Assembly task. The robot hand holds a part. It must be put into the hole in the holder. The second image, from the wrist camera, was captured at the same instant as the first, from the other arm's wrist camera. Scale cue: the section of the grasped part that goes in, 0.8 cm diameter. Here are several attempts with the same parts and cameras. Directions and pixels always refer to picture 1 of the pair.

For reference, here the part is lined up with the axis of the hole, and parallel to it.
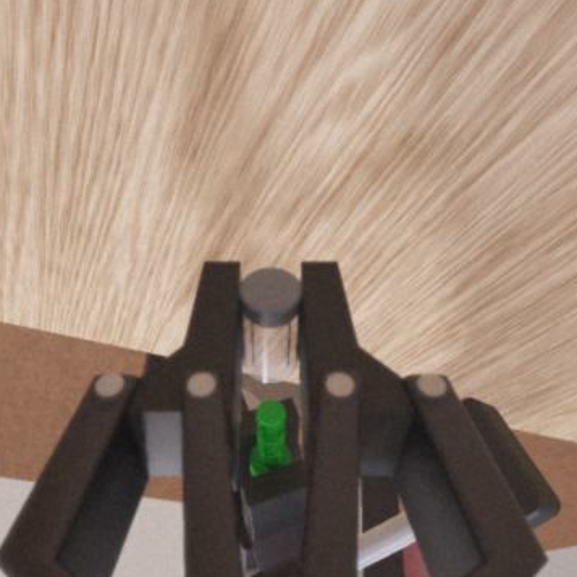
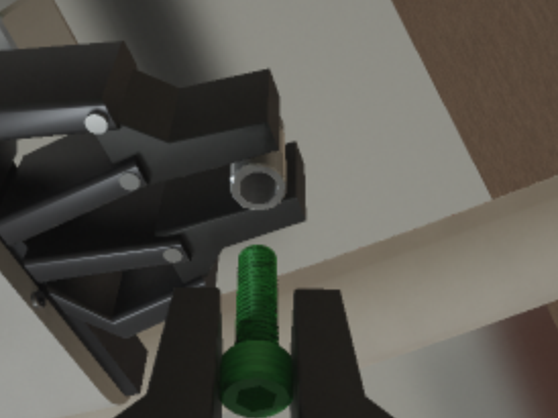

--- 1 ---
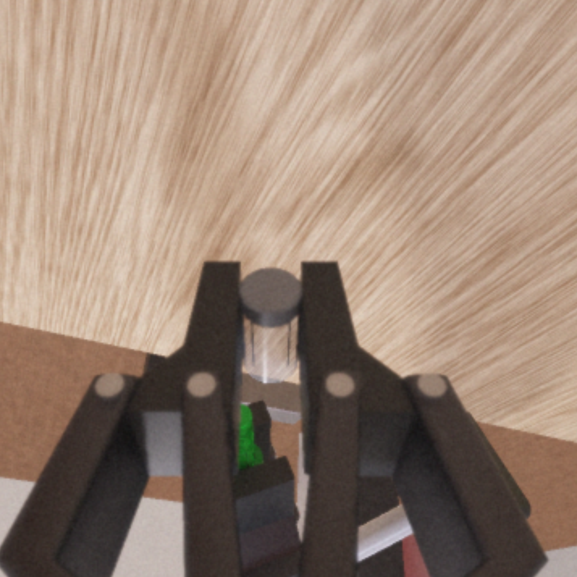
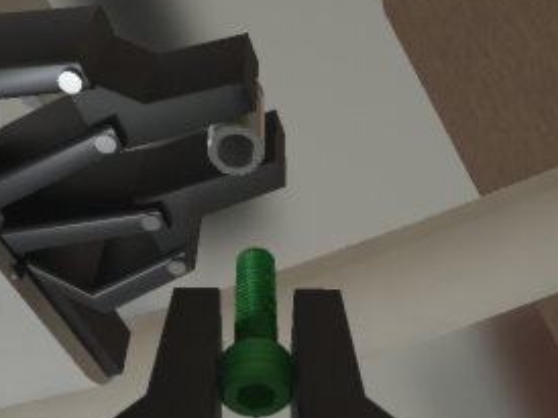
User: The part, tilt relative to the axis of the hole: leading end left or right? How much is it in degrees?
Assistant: Left, 1°
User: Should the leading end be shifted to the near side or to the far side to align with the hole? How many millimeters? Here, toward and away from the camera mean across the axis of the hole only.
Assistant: Near side, 2 mm
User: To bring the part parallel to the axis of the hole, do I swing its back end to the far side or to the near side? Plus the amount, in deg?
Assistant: Near side, 1°
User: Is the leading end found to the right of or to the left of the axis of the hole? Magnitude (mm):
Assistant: Left, 9 mm
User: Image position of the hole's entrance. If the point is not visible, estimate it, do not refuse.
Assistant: (270, 361)
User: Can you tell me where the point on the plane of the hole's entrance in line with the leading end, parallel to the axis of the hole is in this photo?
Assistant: (232, 356)
